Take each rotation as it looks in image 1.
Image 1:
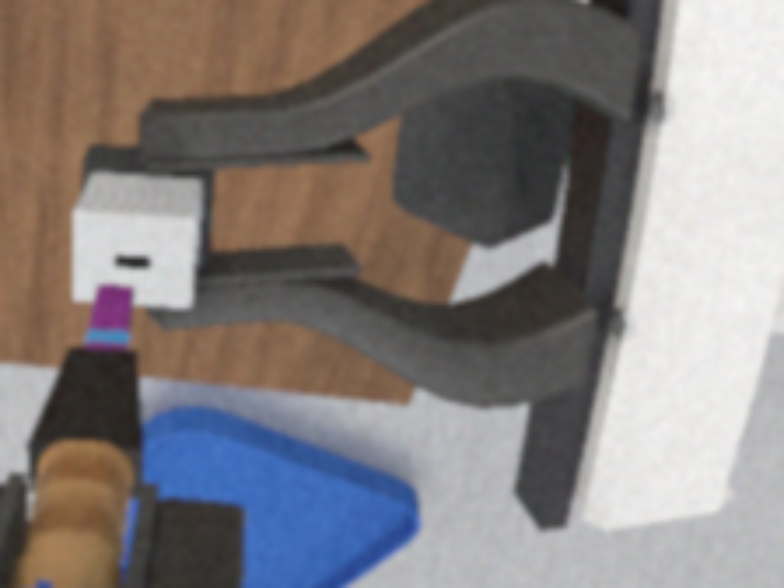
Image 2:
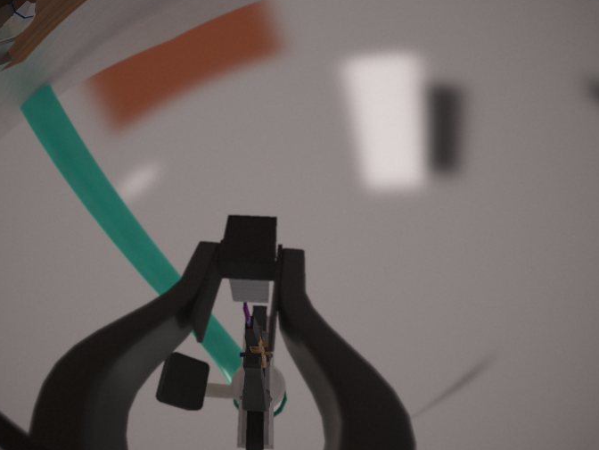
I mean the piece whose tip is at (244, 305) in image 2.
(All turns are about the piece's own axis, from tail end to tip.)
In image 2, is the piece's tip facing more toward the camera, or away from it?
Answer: toward
